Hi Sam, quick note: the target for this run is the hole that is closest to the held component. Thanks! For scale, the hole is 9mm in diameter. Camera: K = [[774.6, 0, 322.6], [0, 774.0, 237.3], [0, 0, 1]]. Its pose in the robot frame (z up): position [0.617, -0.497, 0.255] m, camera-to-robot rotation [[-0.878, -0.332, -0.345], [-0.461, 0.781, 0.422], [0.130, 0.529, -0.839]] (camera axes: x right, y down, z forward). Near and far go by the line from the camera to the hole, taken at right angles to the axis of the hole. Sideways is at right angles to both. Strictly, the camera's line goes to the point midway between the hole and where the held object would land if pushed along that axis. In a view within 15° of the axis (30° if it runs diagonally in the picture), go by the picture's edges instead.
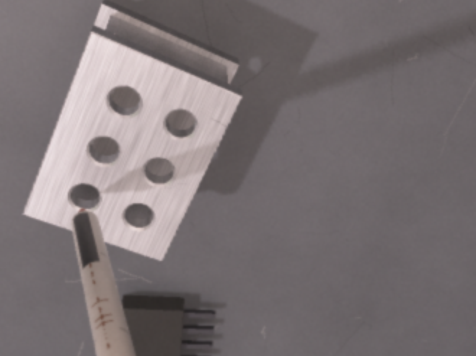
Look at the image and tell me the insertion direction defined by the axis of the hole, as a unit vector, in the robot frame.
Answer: [0.00, 0.00, -1.00]
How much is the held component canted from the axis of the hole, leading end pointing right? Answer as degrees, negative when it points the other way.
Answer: -10
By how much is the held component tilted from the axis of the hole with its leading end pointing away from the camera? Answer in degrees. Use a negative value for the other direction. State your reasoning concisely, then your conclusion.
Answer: Leading end at [81, 208]
50 mm back along its center line: [99, 282]
If it were straight, that would be at [55, 307]
The difference has a component of 29.2 px closer to the camera
At about 3.2 px/mm, that's 29.2 / 3.2 = 9.1 mm
Its tail end leans asin(9.1 / 50) = 10° that way, so its leading end points farther from the camera
=> 10
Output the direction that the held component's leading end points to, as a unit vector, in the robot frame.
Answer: [0.15, 0.20, -0.97]
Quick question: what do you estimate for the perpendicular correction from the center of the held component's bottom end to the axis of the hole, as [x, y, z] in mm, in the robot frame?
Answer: [-0.2, 0.1, 0.0]
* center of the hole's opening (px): [84, 198]
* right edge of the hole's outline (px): [99, 201]
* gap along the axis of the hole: 6.9 mm
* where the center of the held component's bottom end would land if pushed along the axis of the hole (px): [84, 197]
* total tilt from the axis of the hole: 15°
